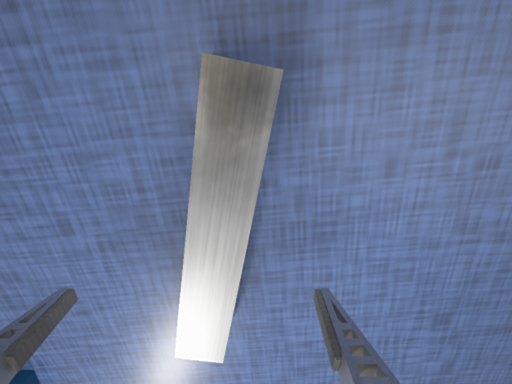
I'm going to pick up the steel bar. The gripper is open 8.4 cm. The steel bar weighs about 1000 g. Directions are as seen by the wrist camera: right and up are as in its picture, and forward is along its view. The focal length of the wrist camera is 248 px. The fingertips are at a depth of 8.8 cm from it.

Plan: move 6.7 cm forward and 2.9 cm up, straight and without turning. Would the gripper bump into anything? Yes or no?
Yes

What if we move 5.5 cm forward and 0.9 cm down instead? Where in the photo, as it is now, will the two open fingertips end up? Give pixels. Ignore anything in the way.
[145, 269] and [291, 270]

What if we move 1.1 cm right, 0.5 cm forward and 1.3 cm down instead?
[115, 323] and [338, 323]

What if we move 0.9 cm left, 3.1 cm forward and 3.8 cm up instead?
[104, 188] and [280, 188]

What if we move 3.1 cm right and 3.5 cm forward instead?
[190, 264] and [359, 265]

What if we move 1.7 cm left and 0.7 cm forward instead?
[47, 286] and [266, 286]

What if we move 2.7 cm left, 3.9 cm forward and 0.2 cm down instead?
[80, 265] and [243, 266]

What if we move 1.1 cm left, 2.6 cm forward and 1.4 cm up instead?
[93, 240] and [276, 240]

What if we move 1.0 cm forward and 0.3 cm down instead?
[95, 291] and [307, 291]
